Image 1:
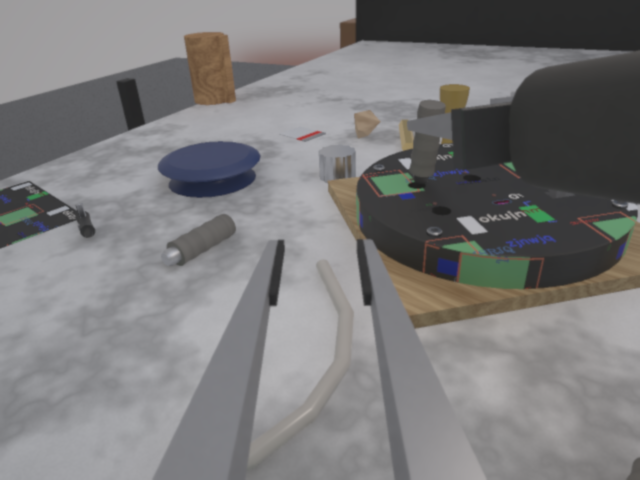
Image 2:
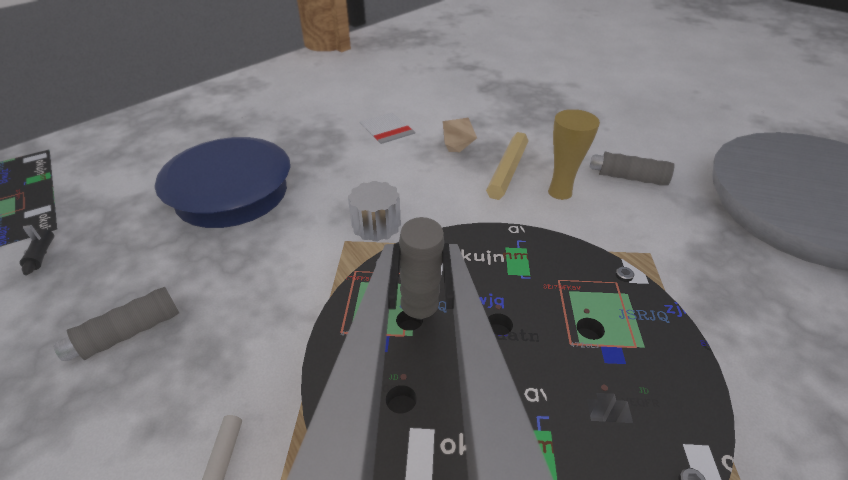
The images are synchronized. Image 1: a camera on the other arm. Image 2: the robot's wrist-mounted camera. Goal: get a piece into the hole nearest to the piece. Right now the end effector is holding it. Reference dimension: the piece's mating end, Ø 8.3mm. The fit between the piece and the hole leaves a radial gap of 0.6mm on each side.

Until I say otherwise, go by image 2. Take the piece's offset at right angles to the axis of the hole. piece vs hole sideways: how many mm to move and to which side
3.5 mm, left
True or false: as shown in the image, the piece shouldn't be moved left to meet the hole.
False
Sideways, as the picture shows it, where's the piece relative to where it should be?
Too far right
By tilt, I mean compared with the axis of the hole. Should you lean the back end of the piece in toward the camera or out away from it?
away
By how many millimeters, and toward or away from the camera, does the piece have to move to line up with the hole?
3.1 mm toward the camera.
